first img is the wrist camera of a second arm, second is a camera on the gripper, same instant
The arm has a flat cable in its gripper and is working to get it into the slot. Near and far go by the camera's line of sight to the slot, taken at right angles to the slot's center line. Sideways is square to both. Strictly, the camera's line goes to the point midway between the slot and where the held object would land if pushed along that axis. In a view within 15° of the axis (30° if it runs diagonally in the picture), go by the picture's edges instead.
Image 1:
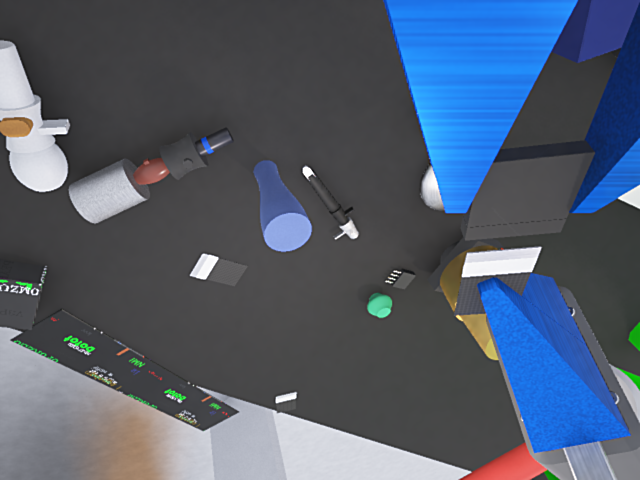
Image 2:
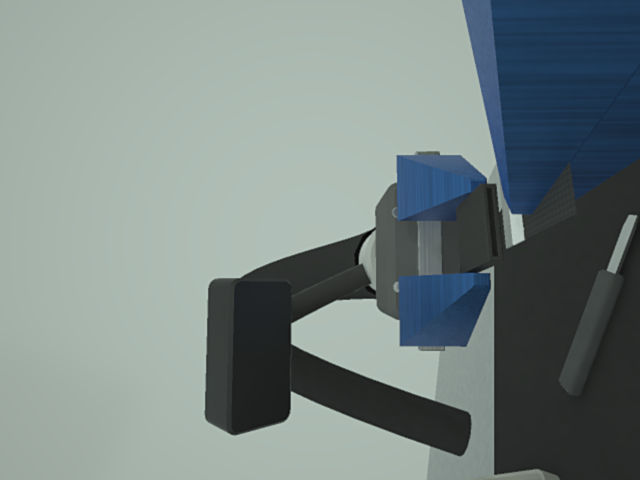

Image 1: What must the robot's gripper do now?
It's lined up and straight, so push it straight in.

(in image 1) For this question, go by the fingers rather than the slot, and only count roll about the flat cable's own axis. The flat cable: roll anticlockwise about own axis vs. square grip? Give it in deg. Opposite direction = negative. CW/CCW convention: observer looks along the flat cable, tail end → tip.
0
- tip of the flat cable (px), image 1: [503, 250]
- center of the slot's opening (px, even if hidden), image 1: [508, 231]
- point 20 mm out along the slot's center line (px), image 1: [494, 279]
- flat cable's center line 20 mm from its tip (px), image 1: [490, 294]
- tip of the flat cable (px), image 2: [503, 213]
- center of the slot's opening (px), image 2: [492, 221]
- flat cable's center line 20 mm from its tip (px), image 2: [542, 186]
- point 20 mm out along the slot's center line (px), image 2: [526, 197]
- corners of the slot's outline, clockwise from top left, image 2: [487, 187], [492, 187], [498, 255], [493, 255]
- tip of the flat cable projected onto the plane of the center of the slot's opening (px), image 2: [492, 220]
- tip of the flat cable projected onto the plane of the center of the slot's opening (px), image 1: [509, 231]

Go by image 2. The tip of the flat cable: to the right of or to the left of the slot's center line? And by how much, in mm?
0 mm

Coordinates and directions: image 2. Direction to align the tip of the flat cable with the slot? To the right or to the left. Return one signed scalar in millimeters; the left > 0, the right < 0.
0
